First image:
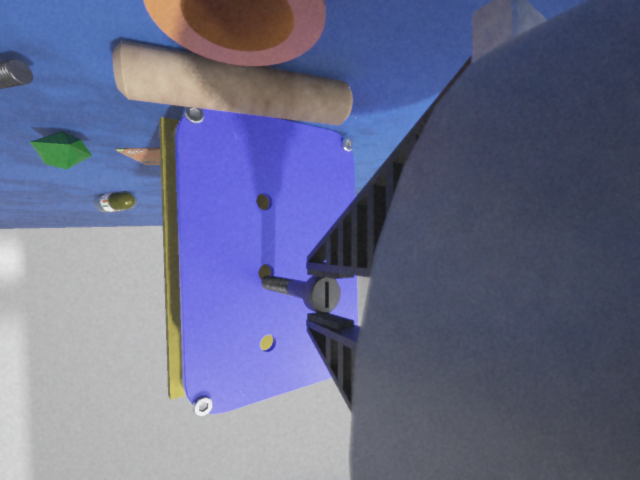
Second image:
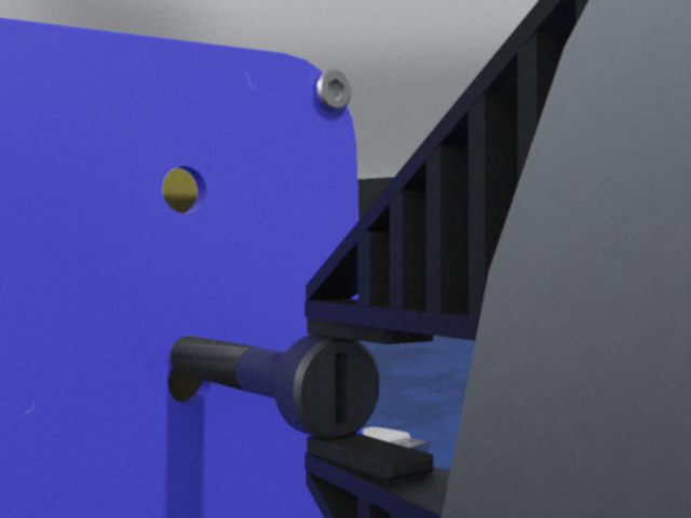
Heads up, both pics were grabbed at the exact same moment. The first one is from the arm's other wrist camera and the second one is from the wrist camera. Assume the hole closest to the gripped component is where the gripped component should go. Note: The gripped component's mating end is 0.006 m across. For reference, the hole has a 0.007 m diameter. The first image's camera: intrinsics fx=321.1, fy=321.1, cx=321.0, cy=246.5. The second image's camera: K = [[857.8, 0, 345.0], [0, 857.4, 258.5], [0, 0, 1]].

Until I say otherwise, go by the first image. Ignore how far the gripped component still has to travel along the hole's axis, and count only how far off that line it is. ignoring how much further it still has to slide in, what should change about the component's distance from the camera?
make it closer

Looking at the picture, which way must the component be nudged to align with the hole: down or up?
Up

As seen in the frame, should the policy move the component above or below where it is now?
Above
